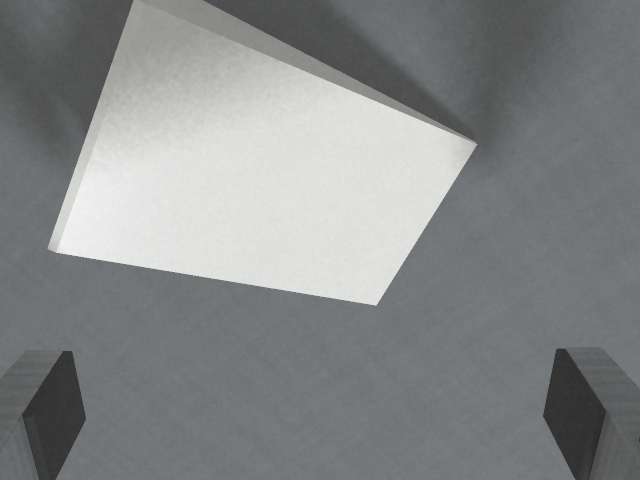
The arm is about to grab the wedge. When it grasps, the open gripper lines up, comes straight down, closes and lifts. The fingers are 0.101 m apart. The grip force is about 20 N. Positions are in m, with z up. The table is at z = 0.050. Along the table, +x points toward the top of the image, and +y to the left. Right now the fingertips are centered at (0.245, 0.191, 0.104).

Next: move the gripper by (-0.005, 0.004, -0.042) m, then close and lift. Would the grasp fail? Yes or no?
Yes

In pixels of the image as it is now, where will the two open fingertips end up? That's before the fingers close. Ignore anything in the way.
(120, 305) and (477, 304)

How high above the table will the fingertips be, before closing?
0.012 m

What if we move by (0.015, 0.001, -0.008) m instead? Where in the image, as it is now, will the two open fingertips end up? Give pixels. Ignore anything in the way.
(77, 305) and (543, 303)
